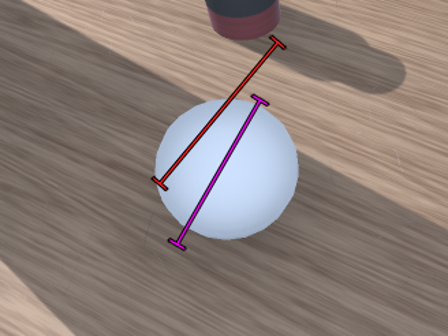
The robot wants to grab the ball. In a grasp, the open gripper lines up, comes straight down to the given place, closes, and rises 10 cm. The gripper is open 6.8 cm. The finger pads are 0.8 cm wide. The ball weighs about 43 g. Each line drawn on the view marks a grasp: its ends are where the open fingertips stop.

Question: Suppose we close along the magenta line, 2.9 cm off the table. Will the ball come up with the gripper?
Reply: Yes.
